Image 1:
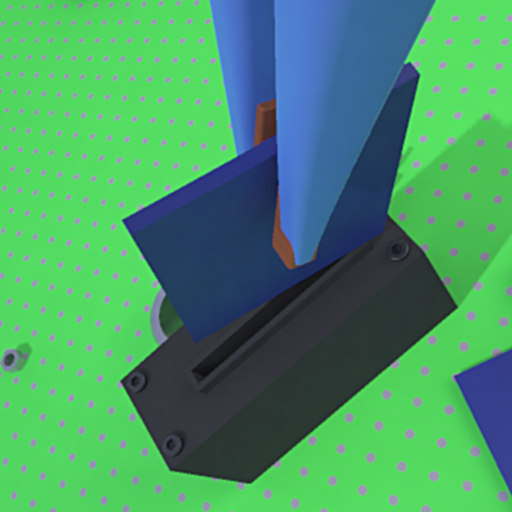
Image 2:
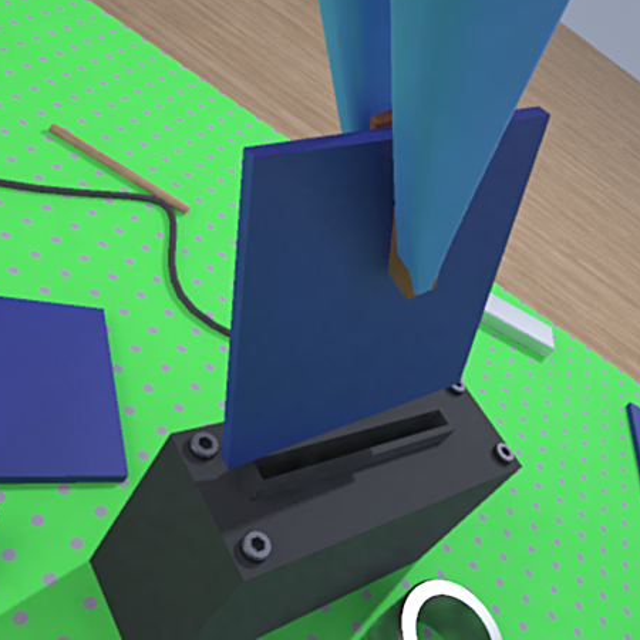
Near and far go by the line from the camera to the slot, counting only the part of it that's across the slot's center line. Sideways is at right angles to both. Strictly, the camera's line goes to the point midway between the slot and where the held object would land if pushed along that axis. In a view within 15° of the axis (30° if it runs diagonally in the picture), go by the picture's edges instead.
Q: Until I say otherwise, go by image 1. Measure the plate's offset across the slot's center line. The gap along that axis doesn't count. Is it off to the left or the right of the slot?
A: right
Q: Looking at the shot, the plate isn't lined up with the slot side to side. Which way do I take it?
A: Left
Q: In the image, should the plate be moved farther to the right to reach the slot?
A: No
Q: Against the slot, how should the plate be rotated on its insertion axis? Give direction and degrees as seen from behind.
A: Anticlockwise 4°
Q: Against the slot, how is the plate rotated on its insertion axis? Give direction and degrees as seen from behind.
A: Clockwise 4°
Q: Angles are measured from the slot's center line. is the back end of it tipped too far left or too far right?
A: right
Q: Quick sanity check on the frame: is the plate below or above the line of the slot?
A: Above
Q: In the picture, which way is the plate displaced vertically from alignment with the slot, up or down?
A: Up
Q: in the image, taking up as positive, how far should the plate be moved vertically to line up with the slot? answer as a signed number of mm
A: -4 mm
